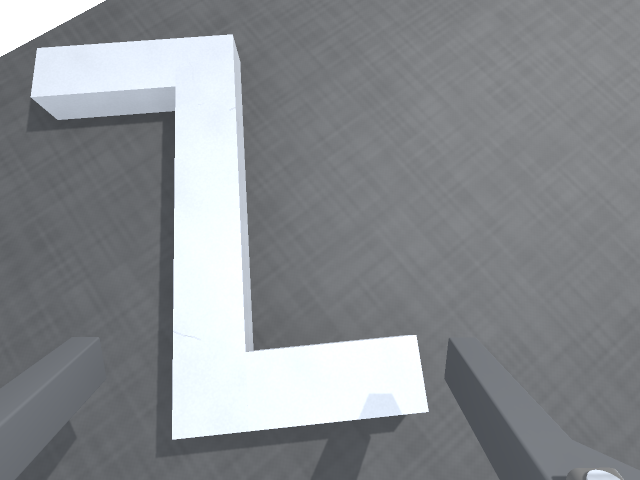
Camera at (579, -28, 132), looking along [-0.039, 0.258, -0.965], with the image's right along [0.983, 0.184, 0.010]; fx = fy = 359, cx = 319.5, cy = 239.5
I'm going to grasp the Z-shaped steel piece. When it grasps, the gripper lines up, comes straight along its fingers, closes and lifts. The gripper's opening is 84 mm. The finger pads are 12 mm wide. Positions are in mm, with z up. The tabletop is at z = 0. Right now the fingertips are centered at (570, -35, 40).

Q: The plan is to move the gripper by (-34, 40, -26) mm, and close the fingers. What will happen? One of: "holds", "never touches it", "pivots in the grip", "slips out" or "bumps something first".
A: holds

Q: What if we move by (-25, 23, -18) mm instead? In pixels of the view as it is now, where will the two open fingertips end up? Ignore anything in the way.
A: (84, 262) and (354, 263)

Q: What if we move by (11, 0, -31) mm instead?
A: (190, 359) and (447, 360)

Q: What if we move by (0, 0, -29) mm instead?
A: (154, 353) and (415, 353)

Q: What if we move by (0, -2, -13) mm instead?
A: (128, 363) and (428, 364)
